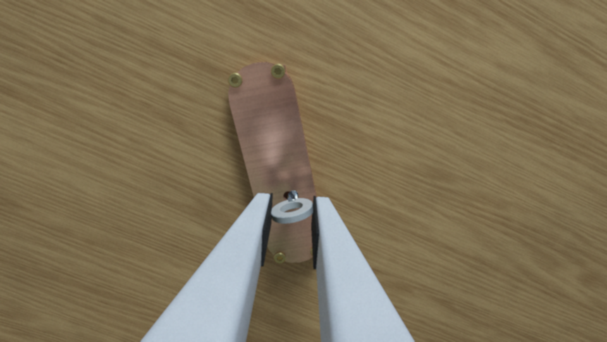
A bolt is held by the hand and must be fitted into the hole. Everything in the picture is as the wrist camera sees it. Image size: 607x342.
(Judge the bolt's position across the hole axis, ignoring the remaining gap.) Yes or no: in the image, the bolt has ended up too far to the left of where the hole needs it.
No
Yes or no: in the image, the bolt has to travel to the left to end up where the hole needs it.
Yes
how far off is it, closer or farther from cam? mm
closer, 3.4 mm
